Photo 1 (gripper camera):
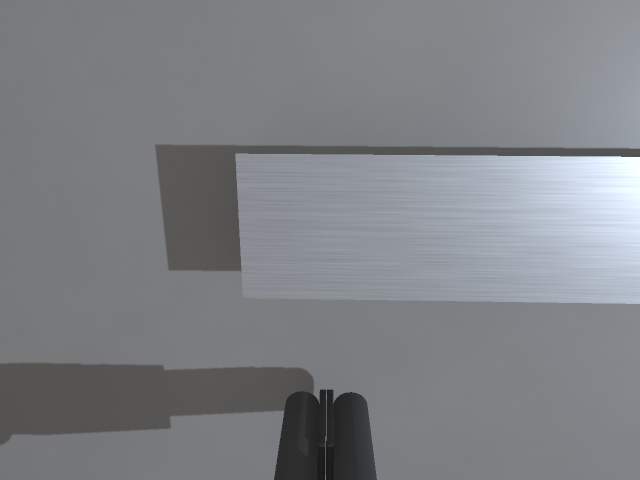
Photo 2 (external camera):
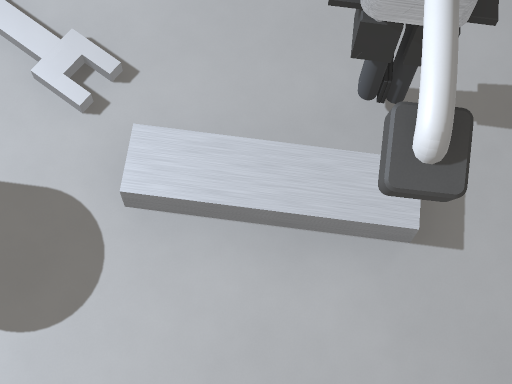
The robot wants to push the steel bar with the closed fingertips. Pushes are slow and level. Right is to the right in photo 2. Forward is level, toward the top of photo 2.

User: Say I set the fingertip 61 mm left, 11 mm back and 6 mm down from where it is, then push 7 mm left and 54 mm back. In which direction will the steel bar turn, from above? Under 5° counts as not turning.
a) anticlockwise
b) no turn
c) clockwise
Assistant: b
